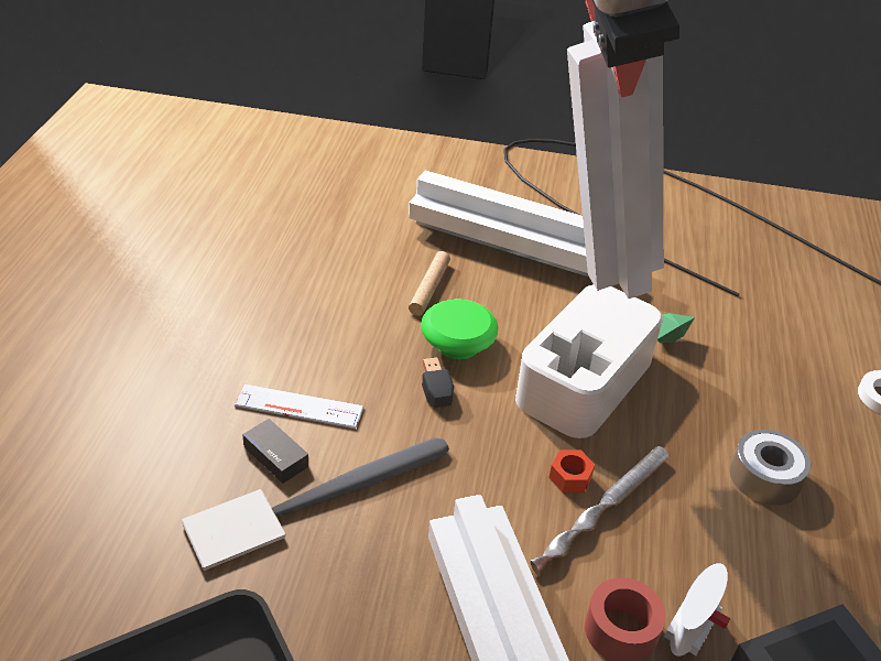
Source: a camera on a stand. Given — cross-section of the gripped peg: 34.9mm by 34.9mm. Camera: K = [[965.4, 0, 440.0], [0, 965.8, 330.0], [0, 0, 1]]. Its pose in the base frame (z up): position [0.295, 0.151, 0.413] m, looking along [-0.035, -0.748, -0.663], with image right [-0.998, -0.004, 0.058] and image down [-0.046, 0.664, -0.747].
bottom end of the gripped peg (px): (625, 272)
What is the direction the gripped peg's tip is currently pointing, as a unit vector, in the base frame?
[-0.23, -0.15, -0.96]
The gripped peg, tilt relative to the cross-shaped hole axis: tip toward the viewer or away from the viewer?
away
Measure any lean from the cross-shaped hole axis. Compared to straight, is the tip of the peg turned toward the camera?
No
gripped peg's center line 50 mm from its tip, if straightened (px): (645, 187)
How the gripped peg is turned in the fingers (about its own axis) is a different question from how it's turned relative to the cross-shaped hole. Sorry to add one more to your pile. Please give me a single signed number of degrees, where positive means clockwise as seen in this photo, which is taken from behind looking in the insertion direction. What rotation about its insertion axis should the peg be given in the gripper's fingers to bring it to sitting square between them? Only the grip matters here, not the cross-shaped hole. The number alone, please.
9
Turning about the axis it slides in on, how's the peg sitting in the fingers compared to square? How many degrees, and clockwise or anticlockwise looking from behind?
9 degrees anticlockwise
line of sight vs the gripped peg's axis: 42°
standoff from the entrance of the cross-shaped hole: 51.9 mm
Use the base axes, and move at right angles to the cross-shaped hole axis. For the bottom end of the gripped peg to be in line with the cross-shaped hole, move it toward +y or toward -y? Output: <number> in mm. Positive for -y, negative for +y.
-4.0
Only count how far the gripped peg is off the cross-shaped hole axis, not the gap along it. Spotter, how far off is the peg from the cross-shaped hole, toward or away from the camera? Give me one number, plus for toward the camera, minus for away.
-8.2 mm
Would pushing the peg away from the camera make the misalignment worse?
Yes
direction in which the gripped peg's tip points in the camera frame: [0.18, 0.63, 0.76]
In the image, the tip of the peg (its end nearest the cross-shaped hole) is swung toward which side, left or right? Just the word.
right
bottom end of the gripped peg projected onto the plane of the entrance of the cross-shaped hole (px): (607, 349)
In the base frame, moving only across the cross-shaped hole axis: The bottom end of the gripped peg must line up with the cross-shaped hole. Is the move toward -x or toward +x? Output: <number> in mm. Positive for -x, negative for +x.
-16.9
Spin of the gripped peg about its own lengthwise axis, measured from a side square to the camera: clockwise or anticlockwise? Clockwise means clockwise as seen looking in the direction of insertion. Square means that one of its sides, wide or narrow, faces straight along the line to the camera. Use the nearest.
anticlockwise
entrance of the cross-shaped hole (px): (576, 353)
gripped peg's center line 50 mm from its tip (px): (622, 199)
